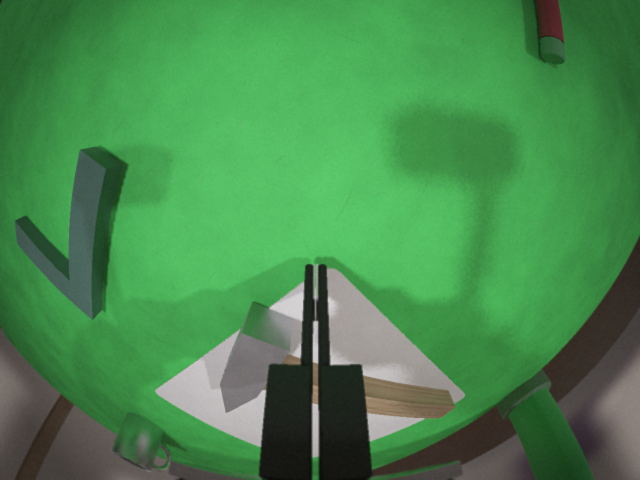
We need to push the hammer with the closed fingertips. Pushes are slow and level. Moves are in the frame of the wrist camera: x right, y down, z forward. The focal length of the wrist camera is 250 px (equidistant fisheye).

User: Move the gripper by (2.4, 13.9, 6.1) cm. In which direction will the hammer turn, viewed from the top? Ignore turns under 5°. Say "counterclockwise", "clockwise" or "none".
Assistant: clockwise

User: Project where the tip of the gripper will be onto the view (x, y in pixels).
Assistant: (344, 412)

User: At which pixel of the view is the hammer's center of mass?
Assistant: (263, 369)

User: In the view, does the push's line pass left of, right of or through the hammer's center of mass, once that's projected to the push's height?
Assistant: Right of it
